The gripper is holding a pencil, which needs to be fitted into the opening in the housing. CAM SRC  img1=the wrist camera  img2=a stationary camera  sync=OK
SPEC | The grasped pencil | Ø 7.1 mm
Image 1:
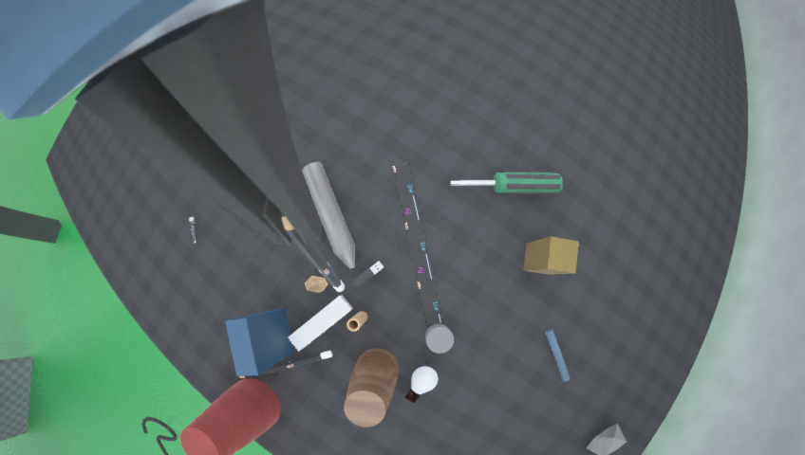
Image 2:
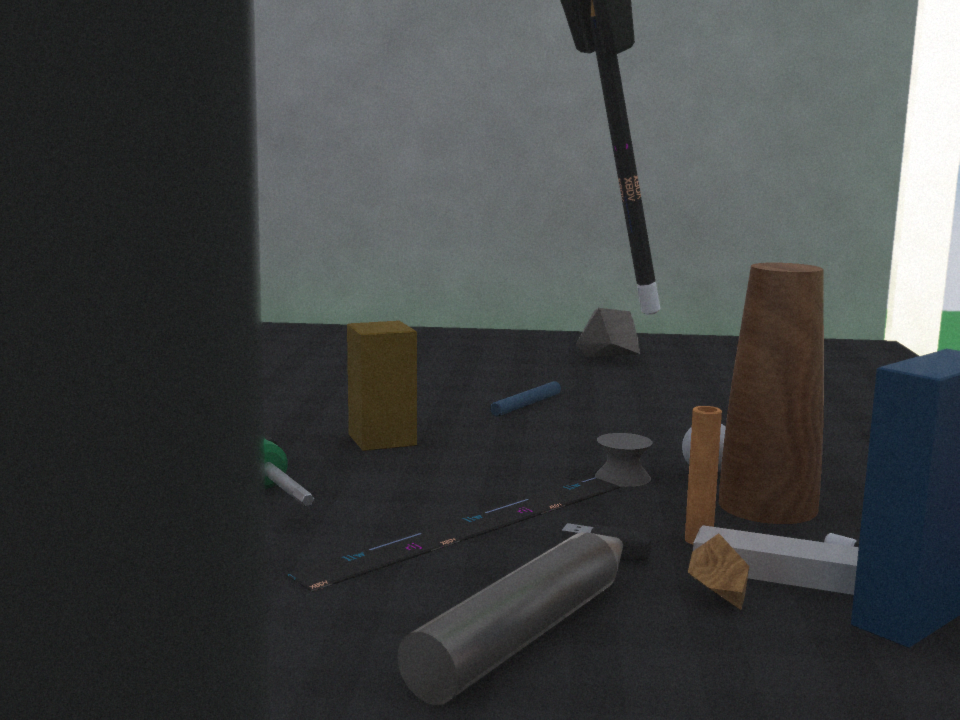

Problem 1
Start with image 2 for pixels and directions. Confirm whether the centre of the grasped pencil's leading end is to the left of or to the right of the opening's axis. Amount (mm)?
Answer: 23.3 mm left

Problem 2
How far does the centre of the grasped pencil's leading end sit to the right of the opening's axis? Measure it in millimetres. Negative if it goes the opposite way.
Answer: -23.3

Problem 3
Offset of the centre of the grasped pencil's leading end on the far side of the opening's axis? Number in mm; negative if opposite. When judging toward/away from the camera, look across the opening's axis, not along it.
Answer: -24.3

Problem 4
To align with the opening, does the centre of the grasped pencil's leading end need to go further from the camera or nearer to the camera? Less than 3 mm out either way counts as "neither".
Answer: further

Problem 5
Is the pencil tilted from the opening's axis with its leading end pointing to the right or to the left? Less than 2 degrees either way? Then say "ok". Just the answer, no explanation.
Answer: right

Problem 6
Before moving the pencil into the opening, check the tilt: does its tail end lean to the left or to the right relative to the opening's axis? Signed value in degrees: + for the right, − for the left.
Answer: -12

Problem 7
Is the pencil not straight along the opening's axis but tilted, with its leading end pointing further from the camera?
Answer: yes

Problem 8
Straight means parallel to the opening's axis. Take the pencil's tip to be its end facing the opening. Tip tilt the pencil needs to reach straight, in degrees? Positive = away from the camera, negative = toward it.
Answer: -10°
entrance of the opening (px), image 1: [353, 324]
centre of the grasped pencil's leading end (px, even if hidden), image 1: [340, 287]
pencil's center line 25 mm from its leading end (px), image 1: [332, 278]
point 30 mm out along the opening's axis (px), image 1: [347, 330]
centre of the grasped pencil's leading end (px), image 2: [651, 312]
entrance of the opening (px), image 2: [707, 409]
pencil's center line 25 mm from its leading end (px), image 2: [640, 248]
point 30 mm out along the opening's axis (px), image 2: [712, 336]
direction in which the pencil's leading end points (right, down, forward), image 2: [0.22, 0.91, 0.35]
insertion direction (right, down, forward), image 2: [-0.01, 0.97, 0.22]
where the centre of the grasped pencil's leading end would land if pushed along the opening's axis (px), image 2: [645, 421]
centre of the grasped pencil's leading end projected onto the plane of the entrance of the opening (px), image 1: [350, 285]
